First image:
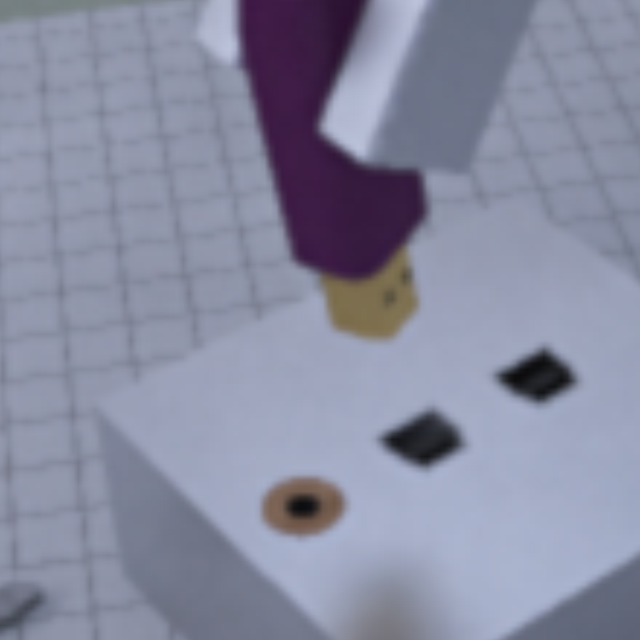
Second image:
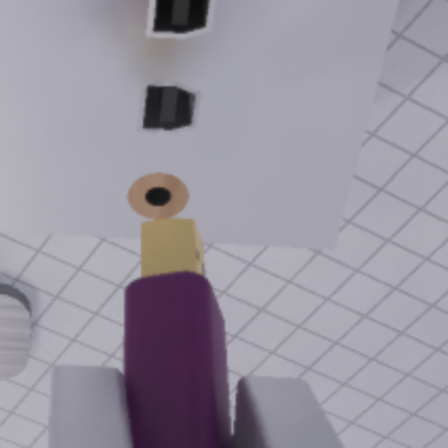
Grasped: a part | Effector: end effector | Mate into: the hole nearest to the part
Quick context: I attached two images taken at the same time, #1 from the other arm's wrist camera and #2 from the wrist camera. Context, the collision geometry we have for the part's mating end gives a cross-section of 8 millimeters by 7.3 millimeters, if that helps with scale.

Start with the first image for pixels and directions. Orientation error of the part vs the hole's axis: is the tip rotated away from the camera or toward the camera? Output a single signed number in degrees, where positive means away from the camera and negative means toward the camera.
+3.8
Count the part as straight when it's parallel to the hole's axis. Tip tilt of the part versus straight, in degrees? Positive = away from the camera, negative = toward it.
+3.8°
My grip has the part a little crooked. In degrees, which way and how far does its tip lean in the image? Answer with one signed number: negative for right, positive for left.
-6.9°
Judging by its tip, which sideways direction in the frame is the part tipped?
Right
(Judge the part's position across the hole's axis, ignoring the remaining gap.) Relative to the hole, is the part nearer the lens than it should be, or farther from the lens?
Nearer
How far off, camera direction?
3.5 mm too close to the camera.
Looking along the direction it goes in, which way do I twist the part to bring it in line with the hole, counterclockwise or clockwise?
Twist it 20.2° clockwise.
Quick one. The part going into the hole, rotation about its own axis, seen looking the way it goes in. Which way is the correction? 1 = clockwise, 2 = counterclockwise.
1
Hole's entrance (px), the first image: x=424, y=440
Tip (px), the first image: x=378, y=315
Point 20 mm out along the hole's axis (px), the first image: x=420, y=309
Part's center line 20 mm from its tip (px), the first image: x=348, y=177
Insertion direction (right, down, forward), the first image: [0.03, 0.80, 0.60]
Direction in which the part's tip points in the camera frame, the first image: [0.15, 0.75, 0.65]
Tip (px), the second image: x=173, y=234
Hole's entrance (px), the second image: x=169, y=108
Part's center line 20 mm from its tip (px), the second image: x=176, y=355
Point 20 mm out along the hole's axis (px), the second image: x=176, y=193
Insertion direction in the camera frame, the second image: [0.06, -0.60, 0.80]
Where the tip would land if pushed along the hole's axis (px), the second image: x=166, y=138
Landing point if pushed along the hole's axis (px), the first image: x=386, y=462
